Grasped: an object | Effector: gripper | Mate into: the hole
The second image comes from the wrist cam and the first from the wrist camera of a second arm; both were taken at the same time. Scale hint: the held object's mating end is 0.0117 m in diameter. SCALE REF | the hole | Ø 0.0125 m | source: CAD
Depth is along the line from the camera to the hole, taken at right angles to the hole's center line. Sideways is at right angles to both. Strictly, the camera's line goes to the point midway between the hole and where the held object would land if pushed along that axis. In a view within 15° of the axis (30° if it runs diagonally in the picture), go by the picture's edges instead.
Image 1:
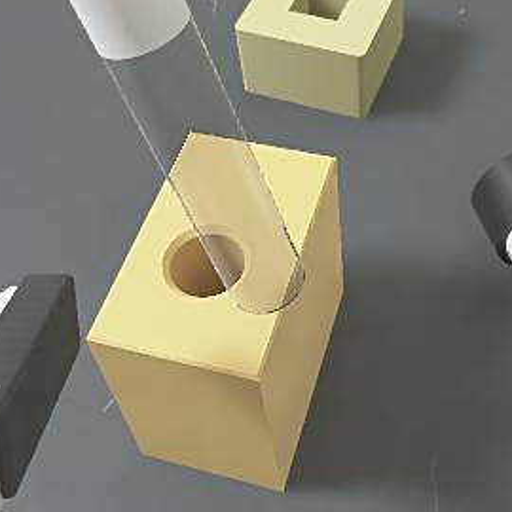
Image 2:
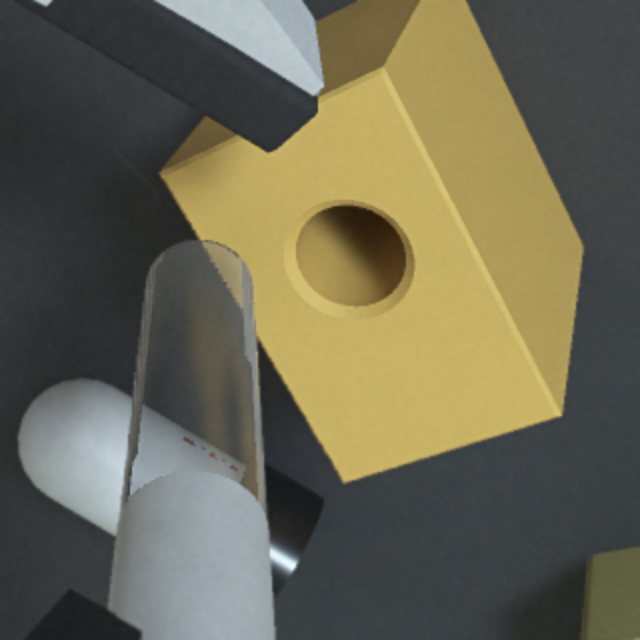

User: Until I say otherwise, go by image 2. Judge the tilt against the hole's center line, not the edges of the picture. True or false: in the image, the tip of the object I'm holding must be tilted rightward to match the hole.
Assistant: True
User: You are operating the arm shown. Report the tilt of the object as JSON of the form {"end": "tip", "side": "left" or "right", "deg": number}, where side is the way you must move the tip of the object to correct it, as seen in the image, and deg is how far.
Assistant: {"end": "tip", "side": "right", "deg": 13}
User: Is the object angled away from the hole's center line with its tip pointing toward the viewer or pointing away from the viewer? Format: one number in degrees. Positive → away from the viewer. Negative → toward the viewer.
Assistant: 10
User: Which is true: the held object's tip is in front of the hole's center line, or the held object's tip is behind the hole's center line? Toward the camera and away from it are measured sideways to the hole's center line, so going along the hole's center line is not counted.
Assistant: Behind
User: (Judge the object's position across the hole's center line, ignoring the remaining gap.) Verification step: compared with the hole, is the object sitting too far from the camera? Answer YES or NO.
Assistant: YES
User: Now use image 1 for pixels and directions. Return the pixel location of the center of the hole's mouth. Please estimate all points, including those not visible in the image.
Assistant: (206, 260)
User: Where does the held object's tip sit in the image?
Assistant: (269, 286)
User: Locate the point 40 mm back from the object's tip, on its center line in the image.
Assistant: (165, 73)
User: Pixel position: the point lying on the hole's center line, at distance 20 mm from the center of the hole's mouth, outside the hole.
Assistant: (186, 183)
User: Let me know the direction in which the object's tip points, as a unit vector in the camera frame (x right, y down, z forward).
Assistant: [0.29, 0.75, 0.59]
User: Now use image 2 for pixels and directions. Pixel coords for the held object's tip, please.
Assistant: (199, 286)
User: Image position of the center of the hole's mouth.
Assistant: (348, 261)
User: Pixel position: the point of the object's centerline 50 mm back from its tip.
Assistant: (192, 561)
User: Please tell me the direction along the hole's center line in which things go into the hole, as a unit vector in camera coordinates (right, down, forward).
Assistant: [0.28, -0.51, 0.82]
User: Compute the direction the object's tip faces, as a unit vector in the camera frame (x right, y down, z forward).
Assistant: [0.00, -0.47, 0.88]
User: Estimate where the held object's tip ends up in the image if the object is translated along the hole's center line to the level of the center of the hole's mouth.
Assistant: (218, 257)
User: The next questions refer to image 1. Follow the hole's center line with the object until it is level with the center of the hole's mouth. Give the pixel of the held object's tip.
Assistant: (274, 311)
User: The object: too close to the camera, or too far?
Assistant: Too close
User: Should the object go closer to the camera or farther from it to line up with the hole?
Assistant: Farther
